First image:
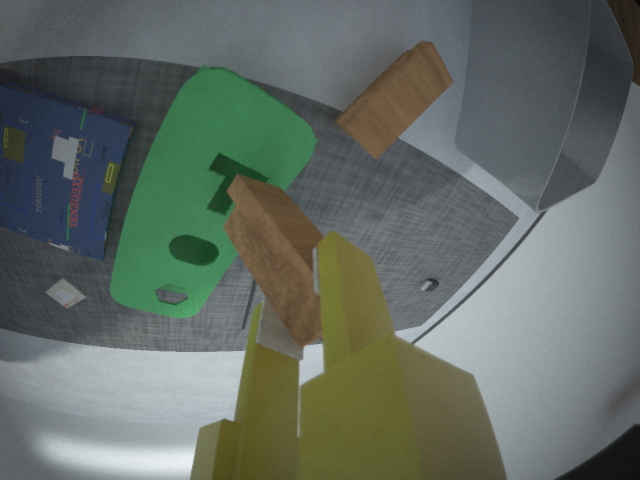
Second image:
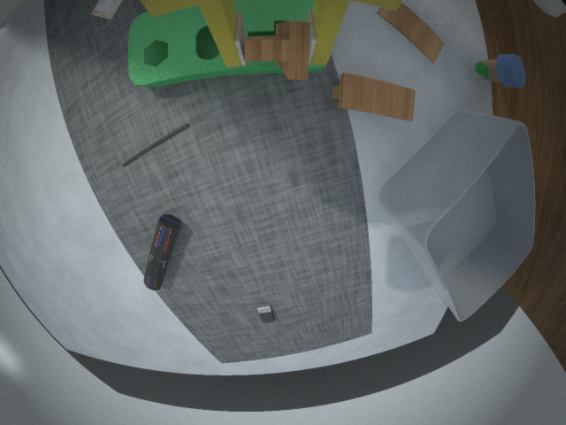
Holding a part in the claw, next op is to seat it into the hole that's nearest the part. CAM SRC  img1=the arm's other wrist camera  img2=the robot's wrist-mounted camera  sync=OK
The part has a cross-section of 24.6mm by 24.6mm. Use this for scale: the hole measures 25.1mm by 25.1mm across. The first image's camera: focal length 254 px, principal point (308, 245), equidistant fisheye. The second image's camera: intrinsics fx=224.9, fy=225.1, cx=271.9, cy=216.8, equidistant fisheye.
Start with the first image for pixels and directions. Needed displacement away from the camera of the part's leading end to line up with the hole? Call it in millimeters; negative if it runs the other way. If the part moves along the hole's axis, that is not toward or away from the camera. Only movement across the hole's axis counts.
-4
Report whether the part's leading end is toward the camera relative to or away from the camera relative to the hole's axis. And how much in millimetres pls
away, 4 mm
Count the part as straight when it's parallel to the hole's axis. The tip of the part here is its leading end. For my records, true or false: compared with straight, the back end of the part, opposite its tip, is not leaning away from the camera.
False
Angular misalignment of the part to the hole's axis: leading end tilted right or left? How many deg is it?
left, 18 deg
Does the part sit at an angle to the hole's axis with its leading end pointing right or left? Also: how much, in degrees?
left, 18 deg
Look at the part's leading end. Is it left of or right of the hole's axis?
right
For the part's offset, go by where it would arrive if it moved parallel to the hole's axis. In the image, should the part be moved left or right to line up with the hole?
Left
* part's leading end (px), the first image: (245, 205)
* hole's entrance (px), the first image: (229, 190)
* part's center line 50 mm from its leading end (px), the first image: (317, 304)
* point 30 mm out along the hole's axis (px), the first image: (236, 236)
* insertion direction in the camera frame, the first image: [-0.31, -0.67, 0.67]
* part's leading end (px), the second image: (268, 42)
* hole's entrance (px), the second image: (268, 37)
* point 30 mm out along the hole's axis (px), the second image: (268, 20)
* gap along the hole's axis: 8 mm
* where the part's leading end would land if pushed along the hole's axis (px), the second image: (268, 45)
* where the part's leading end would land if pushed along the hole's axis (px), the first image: (243, 195)
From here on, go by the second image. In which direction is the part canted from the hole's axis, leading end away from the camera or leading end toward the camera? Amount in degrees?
away, 21 deg
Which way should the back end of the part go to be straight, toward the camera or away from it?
Away from the camera, by 21°.
